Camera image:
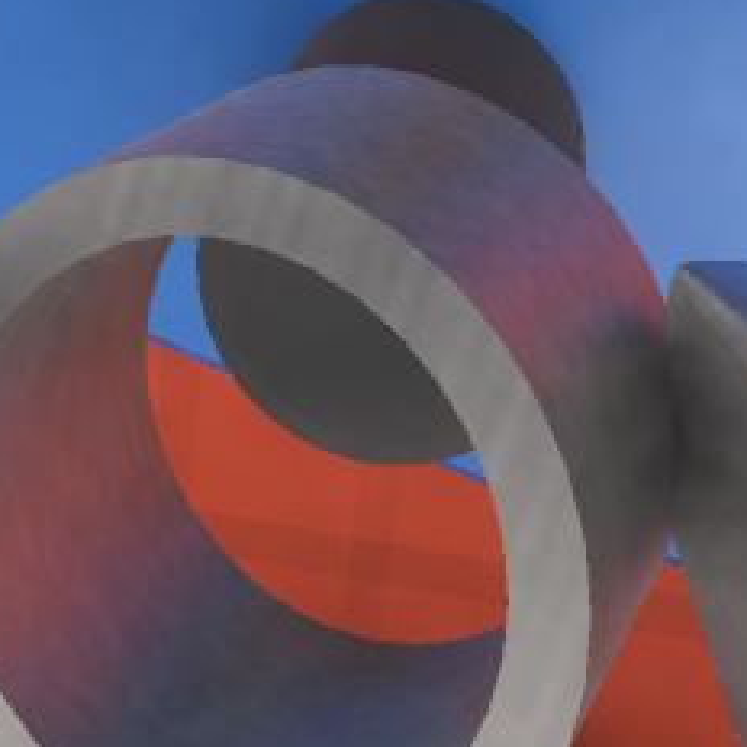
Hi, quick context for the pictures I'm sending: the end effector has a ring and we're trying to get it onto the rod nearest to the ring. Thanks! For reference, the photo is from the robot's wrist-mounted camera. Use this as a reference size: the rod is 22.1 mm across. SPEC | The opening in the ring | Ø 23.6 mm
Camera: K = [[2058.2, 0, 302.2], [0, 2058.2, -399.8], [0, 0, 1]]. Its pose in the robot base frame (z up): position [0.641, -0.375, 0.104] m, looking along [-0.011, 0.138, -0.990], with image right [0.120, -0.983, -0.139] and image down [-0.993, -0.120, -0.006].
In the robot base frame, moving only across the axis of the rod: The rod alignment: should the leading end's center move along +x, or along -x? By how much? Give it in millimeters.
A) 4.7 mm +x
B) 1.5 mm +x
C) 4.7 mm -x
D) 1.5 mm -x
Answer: D

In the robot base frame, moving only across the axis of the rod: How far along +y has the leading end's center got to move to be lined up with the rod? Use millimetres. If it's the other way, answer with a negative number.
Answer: 1.2

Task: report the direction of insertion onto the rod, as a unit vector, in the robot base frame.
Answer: [0.00, 0.00, -1.00]

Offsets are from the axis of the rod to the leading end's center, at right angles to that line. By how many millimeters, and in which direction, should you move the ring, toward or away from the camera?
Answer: 1.7 mm away from the camera

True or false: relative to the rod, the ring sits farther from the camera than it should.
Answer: False

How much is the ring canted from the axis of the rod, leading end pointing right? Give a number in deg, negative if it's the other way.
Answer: 13

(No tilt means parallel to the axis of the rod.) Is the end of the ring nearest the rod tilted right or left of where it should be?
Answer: right

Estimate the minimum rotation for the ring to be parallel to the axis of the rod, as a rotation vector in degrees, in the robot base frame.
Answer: [14, 1, 0]

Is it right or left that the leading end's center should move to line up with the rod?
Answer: left

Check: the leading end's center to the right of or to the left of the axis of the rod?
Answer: right
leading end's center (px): [373, 384]
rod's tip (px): [384, 282]
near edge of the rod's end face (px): [429, 128]
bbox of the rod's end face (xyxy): [225, 120, 546, 444]
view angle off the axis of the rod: 19°
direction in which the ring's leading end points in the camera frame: [0.37, 0.02, 0.93]
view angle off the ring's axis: 28°
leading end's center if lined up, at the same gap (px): [344, 411]
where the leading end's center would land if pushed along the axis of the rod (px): [409, 259]
